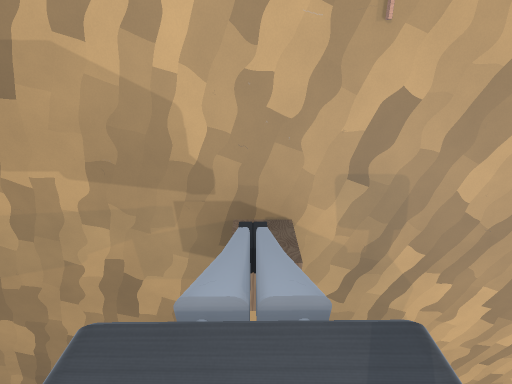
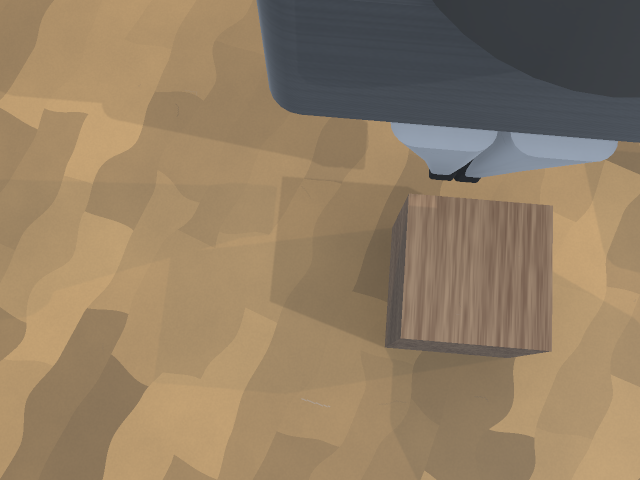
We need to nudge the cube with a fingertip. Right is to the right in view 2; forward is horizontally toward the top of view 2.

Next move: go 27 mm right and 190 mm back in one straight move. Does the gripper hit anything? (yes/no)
yes
